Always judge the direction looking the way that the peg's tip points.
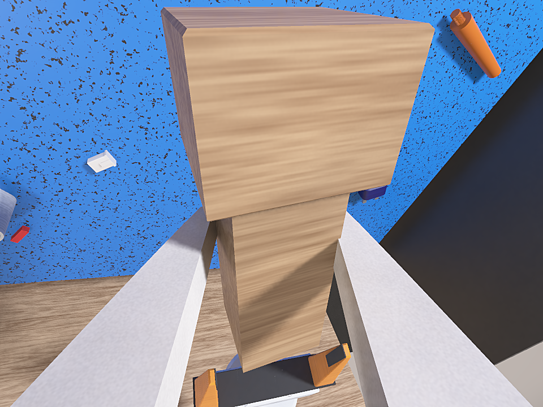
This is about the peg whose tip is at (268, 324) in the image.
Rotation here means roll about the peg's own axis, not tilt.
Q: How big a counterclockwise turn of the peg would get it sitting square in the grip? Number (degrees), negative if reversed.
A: -20
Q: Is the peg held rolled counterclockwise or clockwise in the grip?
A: counterclockwise
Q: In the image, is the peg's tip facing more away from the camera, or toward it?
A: away
